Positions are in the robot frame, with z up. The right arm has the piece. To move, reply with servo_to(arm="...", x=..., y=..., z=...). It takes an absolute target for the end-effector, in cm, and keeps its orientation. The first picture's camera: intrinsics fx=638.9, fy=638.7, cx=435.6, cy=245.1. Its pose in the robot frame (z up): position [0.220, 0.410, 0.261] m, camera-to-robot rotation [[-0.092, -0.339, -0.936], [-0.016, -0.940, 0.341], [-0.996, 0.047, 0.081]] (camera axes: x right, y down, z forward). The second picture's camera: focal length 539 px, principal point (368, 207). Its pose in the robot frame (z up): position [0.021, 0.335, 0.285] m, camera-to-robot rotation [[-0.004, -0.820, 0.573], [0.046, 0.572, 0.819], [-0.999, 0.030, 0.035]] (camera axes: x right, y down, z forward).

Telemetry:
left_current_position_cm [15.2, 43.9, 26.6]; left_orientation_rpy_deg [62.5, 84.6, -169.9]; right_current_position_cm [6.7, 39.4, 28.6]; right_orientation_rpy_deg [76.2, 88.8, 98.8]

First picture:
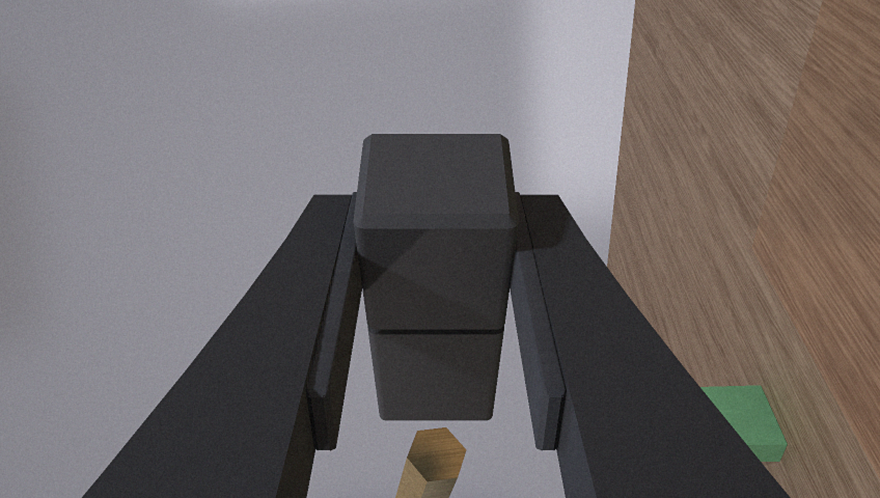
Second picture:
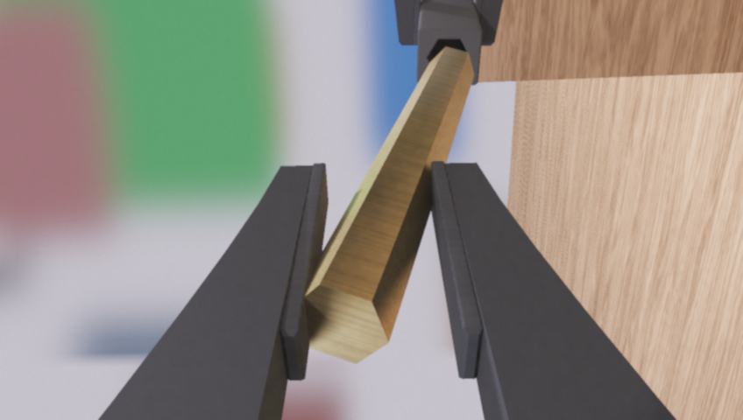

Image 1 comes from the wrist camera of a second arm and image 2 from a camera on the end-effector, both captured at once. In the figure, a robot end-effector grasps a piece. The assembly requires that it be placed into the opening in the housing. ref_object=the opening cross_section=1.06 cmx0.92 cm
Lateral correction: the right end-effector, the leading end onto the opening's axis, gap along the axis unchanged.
servo_to(arm="right", x=6.6, y=39.7, z=28.6)
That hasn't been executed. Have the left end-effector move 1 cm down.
servo_to(arm="left", x=15.2, y=43.9, z=25.6)
